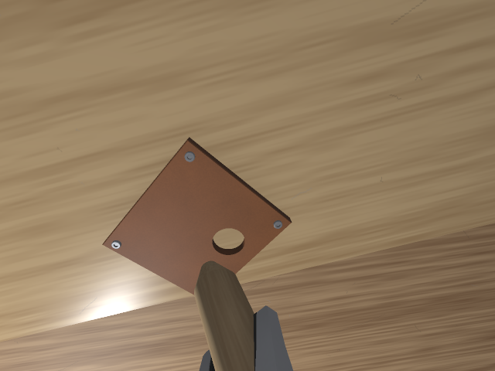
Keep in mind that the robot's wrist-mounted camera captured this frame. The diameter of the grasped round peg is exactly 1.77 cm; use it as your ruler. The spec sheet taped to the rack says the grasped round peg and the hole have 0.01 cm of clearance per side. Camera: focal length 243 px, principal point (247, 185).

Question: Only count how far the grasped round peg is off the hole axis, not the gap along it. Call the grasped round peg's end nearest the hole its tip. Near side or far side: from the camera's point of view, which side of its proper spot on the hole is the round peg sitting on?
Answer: Near side

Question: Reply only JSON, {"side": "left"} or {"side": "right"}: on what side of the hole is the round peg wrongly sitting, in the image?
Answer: {"side": "left"}

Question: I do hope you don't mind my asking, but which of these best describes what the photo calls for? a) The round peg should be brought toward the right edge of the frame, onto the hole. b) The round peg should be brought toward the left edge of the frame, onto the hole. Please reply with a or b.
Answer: a

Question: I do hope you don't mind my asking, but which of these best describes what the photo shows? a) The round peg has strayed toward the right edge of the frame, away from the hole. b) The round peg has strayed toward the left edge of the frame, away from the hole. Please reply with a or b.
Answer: b

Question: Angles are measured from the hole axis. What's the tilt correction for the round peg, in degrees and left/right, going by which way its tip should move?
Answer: 20° right

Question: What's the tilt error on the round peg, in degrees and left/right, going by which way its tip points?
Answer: 20° left

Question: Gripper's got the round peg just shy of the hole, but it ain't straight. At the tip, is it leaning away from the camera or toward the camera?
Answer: Toward
